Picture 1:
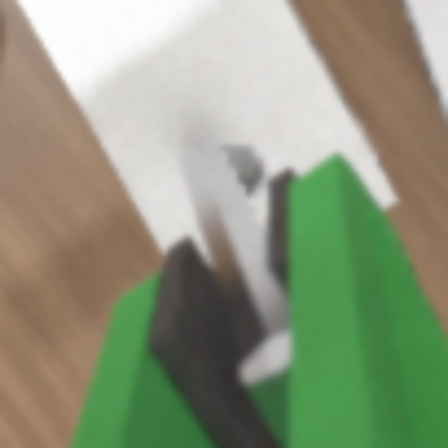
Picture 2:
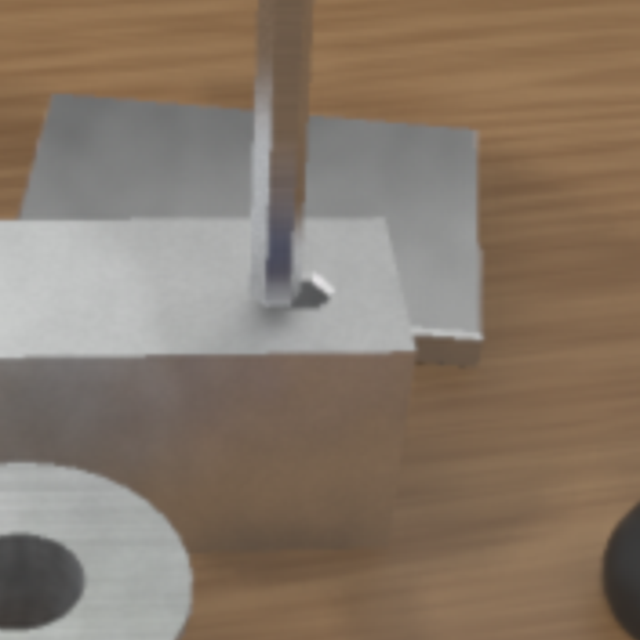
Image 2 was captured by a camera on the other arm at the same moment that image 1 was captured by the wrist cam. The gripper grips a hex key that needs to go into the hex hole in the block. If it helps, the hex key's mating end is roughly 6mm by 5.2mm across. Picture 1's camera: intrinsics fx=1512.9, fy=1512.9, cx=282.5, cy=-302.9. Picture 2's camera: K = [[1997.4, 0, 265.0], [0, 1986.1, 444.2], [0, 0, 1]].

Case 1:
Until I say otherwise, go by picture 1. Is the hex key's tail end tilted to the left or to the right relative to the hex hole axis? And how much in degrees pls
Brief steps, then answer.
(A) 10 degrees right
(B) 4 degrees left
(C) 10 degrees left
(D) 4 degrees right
Tip at (204, 161)
50 mm back along its center line: (256, 286)
If it were straight, that would be at (212, 329)
The difference has a component of 47.2 px to the right
At about 12.46 px/mm, that's 47.2 / 12.46 = 3.8 mm
Its tail end leans asin(3.8 / 50) = 4° that way, so its tip points to the left
Final answer: D
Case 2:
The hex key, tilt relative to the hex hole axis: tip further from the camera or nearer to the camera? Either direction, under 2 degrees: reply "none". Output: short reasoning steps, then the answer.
Tip at (204, 161)
50 mm back along its center line: (256, 286)
If it were straight, that would be at (212, 329)
The difference has a component of 36.8 px nearer to the camera
At about 12.58 px/mm, that's 36.8 / 12.58 = 2.9 mm
Its tail end leans asin(2.9 / 50) = 3° that way, so its tip points further from the camera
Final answer: Further
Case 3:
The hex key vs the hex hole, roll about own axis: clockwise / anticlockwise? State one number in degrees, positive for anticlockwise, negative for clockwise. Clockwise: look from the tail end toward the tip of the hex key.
1
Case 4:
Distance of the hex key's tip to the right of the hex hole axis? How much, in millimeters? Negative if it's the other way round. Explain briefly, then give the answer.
Tip at (204, 161), hex hole at (236, 175)
Gap along the axis ≈ 1.1 mm
Pushed straight in, it lands at (204, 159)
Its miss has a component of 30.3 px to the left
Scale that way ≈ 8.79 px/mm
Offset = 30.3 / 8.79 = 3.4 mm
Final answer: -3.4
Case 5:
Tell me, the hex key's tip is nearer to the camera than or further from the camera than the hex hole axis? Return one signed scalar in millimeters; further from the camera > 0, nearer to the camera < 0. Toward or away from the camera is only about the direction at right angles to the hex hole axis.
-2.2
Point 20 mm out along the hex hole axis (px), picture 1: (242, 230)
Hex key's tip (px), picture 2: (274, 295)
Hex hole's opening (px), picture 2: (301, 291)
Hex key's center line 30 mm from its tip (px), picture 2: (283, 60)
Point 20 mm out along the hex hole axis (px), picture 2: (314, 148)
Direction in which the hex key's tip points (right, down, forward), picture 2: [-0.03, 0.80, 0.60]
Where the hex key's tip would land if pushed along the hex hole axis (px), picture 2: (274, 303)
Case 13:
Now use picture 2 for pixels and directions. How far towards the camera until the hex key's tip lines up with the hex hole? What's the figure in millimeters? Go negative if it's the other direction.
-2.7
